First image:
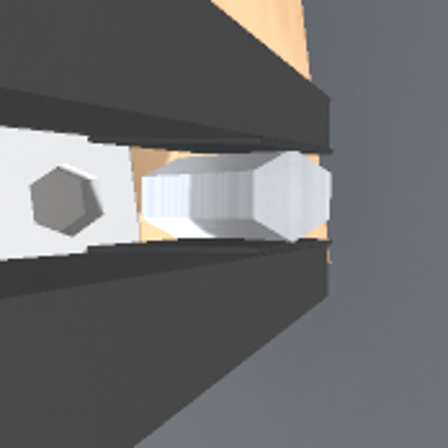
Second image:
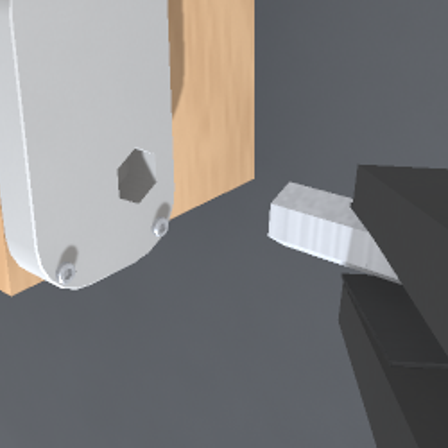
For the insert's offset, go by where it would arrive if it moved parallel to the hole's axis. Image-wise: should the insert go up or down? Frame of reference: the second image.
Down

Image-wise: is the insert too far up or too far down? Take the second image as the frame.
Too far up

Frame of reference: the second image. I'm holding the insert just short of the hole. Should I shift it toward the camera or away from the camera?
I should shift it toward the camera.

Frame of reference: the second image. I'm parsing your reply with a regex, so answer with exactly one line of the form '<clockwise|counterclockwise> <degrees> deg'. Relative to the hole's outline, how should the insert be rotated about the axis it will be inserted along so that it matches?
counterclockwise 7 deg

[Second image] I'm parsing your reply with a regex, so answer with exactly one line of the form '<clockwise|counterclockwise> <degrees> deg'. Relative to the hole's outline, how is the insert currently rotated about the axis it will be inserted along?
clockwise 7 deg
